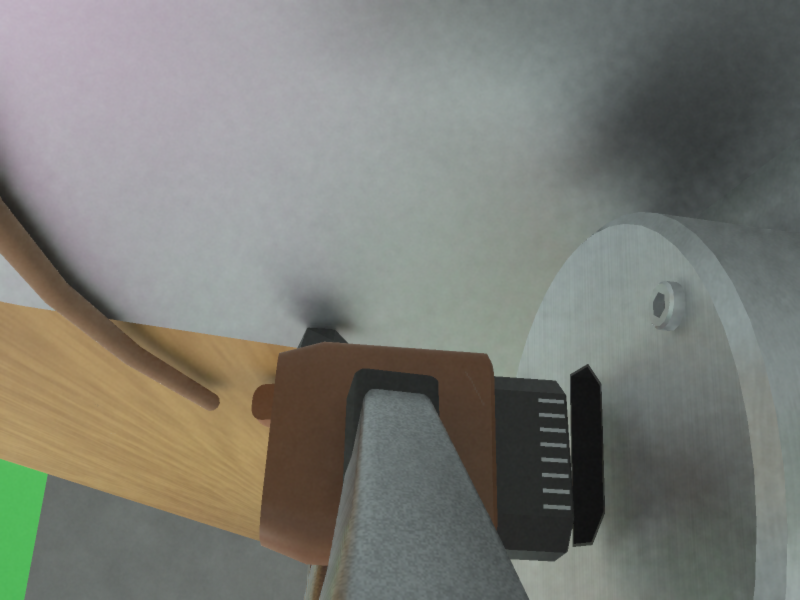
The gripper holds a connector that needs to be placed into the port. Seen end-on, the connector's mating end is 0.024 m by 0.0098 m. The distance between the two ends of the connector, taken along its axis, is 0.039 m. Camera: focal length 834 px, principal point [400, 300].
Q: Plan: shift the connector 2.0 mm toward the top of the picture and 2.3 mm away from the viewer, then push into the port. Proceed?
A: No. Swing the connector's tail end 6.0 degrees toward the viewer, pivoting on its tip. Roll it 9.0 degrees clockwise, as seen from its tail end. Then make that move, and slide it straight in.

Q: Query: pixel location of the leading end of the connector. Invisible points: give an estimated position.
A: [560, 464]

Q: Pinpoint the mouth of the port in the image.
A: [586, 452]

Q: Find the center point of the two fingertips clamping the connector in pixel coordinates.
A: [373, 432]

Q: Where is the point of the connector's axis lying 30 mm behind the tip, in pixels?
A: [341, 450]

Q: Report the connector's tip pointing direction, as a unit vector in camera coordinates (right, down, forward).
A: [0.99, 0.08, 0.07]

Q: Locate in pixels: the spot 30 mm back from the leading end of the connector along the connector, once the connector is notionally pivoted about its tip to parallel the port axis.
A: [343, 446]

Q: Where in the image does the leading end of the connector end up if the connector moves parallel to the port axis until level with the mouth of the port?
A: [592, 467]

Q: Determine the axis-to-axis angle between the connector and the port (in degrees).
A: 6.2 degrees
